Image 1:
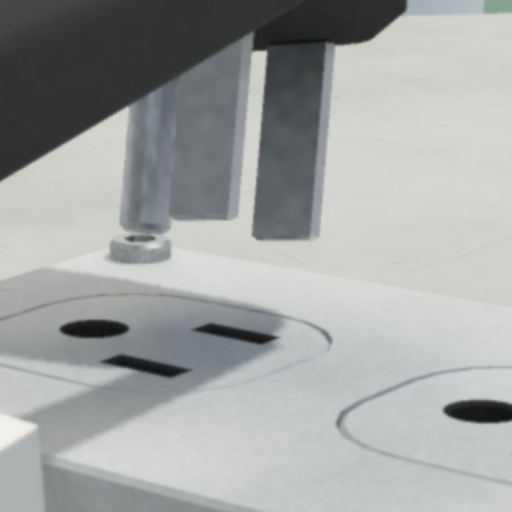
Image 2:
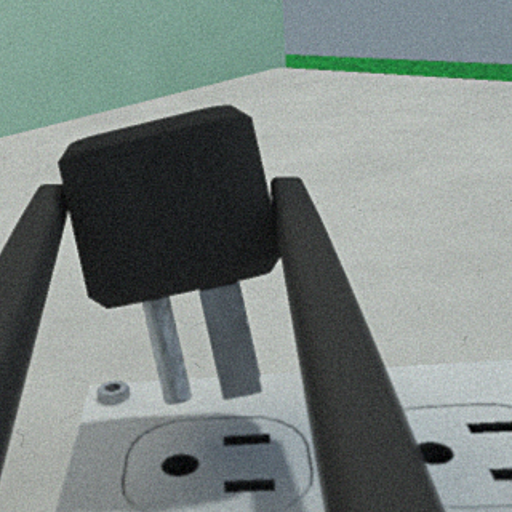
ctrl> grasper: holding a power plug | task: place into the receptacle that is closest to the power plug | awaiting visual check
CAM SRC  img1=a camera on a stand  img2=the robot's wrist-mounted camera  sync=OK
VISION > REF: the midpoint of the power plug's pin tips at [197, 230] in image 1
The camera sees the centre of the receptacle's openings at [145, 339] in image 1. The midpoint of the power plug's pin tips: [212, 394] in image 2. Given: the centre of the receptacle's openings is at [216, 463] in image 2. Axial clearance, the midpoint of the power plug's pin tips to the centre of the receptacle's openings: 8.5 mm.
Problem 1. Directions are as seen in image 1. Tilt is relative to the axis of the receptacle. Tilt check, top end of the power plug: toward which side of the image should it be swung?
Left
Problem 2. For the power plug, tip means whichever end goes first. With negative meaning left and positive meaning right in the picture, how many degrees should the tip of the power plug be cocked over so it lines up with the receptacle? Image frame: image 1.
5°
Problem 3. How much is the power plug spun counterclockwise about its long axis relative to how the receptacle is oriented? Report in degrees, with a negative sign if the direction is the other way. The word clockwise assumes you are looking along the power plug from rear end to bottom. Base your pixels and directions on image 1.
+1
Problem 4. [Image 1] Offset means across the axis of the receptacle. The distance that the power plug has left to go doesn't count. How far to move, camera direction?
5.6 mm toward the camera.
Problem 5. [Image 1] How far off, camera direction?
5.6 mm too far from the camera.
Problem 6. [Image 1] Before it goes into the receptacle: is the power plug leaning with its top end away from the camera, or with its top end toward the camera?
away
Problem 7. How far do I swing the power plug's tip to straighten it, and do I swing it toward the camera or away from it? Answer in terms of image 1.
20°, away from the camera
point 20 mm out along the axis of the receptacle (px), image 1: [143, 115]
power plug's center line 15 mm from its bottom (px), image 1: [211, 64]
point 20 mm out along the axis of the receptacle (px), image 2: [205, 353]
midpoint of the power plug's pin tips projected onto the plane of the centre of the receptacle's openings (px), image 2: [217, 438]
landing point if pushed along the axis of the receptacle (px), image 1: [197, 322]
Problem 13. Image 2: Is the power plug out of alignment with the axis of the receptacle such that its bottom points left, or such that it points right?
right
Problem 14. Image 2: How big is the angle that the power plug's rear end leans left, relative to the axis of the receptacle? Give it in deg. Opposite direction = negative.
+7
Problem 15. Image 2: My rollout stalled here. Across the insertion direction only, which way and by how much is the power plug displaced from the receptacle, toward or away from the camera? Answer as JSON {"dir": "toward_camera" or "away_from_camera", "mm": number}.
{"dir": "away_from_camera", "mm": 7.2}
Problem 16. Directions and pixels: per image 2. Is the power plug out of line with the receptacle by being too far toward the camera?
No
